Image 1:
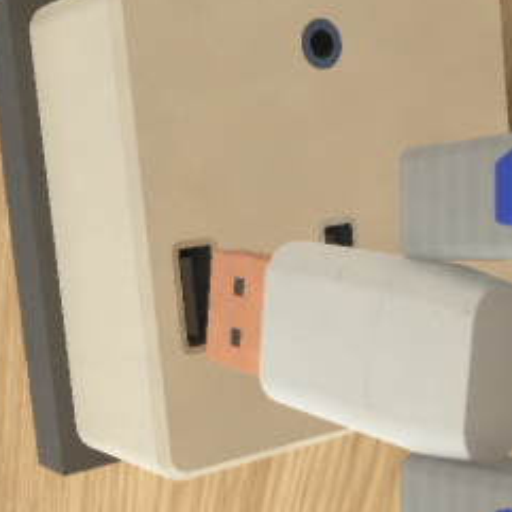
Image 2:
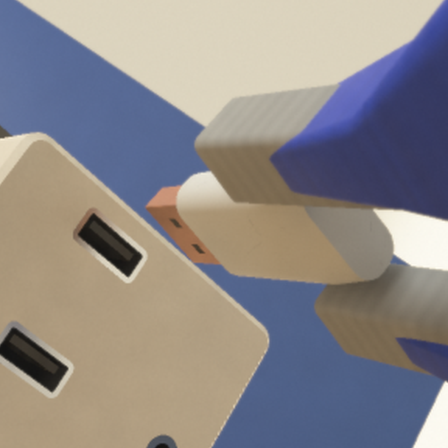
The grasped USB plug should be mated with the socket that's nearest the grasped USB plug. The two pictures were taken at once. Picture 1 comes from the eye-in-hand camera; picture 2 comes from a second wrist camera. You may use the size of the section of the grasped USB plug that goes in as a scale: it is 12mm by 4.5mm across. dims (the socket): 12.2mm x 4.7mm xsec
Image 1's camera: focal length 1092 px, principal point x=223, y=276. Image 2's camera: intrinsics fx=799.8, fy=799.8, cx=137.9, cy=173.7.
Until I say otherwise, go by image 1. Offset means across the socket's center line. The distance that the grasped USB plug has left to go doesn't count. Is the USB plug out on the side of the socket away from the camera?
No

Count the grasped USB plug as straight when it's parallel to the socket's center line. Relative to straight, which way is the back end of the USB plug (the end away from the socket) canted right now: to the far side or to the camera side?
Far side

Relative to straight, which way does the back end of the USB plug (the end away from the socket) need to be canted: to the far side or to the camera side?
Camera side

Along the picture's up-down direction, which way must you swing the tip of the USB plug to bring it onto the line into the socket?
Downward

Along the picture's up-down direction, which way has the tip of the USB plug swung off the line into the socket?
Upward

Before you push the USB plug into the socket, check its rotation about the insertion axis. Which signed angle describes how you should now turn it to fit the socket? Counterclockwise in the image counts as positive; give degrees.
+8.3°

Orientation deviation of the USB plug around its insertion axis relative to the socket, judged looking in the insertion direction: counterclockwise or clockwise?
clockwise
